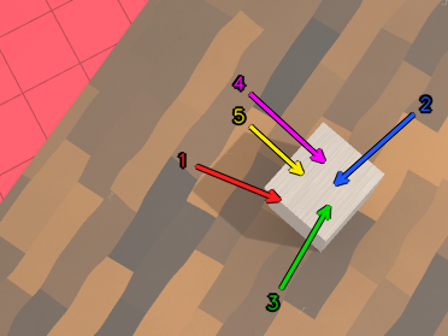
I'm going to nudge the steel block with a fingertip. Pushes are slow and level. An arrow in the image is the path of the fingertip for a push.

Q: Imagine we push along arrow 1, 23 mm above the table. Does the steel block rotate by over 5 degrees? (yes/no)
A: yes
